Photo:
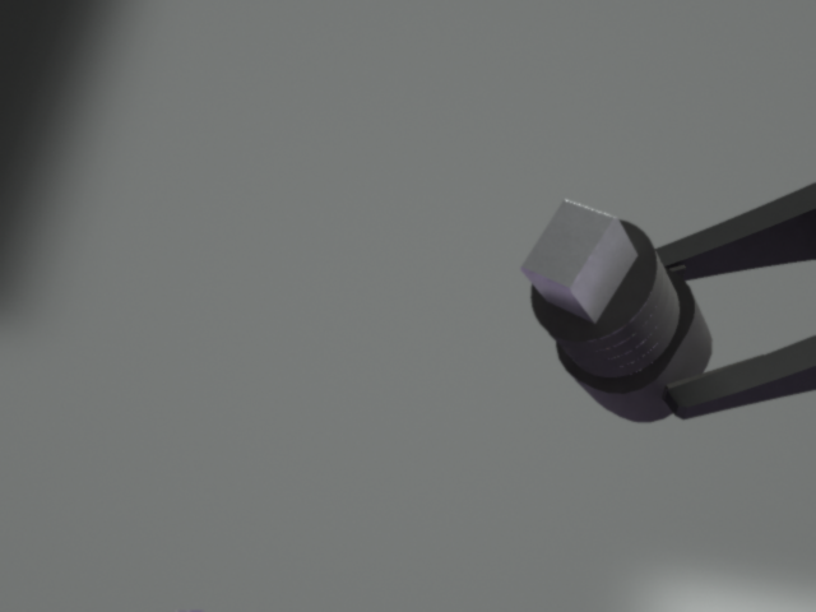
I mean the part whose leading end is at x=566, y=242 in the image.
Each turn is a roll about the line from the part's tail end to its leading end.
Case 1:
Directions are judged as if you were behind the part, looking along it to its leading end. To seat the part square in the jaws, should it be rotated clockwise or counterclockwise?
counterclockwise
